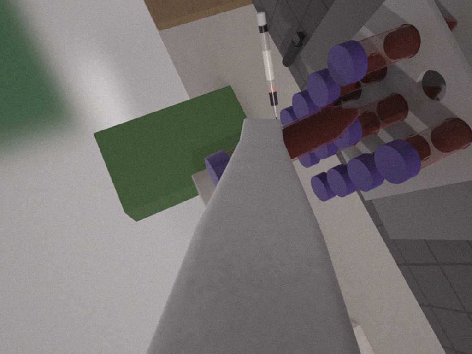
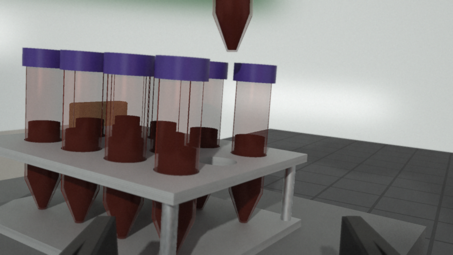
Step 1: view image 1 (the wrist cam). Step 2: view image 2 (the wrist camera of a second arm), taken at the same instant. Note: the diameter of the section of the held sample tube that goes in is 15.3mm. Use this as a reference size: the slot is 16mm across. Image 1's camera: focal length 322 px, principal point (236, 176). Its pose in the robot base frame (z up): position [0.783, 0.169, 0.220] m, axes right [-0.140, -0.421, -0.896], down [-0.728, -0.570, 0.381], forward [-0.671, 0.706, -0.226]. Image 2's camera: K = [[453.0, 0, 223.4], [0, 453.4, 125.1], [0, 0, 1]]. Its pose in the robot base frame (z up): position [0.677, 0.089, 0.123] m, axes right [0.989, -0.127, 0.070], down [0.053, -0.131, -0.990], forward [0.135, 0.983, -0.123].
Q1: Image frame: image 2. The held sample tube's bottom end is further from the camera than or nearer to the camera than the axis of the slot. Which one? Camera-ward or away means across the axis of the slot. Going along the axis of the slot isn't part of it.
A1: Further
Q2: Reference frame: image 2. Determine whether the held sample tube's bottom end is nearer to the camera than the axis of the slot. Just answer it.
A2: No
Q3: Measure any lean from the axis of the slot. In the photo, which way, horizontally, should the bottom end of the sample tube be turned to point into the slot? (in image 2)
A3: Left
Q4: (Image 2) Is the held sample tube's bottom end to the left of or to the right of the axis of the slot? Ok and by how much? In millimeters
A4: Right, 3.0 mm
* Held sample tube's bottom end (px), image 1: (357, 110)
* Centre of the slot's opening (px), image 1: (430, 86)
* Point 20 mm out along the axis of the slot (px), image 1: (397, 100)
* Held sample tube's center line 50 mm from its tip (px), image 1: (257, 158)
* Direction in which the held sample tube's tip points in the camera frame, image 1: [0.88, -0.43, 0.19]
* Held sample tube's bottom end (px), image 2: (232, 52)
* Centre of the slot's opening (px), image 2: (216, 160)
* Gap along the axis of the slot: 42.6 mm
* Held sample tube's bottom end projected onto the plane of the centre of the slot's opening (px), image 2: (224, 160)
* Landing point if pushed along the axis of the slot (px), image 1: (431, 80)
